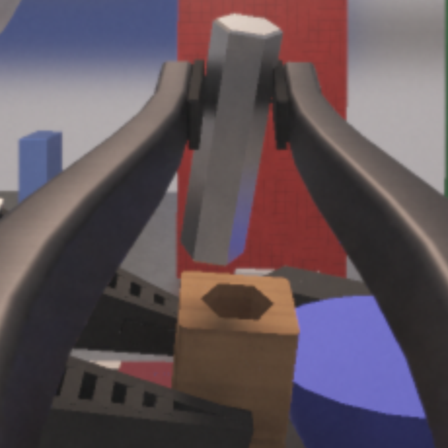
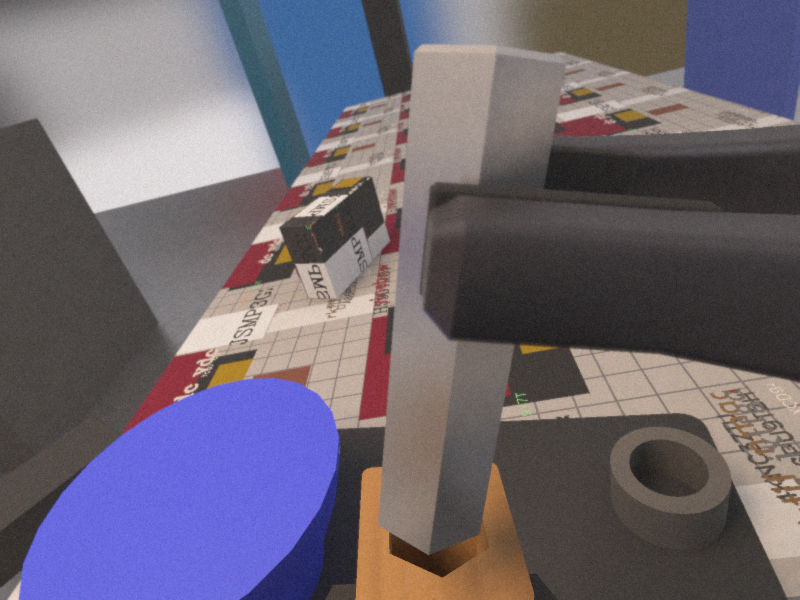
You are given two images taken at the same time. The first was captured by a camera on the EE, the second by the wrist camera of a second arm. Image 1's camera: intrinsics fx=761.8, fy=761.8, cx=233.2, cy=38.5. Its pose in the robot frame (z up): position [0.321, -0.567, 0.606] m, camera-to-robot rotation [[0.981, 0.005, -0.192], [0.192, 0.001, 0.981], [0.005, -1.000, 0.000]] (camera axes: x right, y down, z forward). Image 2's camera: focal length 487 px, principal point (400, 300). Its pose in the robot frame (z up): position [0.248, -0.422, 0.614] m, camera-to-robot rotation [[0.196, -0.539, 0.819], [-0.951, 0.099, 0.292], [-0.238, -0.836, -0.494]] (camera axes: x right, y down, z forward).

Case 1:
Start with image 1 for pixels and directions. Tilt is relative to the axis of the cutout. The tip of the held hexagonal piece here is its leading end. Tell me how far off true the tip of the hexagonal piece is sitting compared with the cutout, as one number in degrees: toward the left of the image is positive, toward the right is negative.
3°
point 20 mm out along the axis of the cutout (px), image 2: (435, 418)
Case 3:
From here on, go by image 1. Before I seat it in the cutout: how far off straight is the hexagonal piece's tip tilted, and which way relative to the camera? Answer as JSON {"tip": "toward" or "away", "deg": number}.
{"tip": "away", "deg": 6}
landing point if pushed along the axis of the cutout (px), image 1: (206, 294)
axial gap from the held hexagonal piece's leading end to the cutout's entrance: 11 mm
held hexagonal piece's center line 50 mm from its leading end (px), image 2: (482, 79)
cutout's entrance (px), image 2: (436, 526)
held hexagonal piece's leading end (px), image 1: (211, 249)
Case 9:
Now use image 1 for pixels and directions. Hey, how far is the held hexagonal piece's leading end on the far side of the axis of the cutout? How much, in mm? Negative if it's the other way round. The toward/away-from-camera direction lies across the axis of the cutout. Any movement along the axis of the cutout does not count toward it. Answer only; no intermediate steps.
1
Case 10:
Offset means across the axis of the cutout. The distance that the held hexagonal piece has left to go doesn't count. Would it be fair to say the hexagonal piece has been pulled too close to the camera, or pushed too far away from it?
pushed
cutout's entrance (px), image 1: (237, 300)
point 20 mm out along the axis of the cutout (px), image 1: (246, 216)
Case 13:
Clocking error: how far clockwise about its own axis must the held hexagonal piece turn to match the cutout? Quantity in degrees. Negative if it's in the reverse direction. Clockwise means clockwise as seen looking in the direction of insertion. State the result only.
-5
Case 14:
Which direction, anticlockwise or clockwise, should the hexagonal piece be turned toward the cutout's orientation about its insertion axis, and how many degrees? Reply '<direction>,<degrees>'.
anticlockwise,5
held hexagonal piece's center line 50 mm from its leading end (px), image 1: (246, 33)
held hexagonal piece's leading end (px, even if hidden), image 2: (427, 510)
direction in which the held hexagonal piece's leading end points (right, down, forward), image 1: [-0.15, 0.94, 0.31]
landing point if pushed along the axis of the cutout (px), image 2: (429, 568)
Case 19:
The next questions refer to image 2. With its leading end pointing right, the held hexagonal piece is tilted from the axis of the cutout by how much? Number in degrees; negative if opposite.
-6
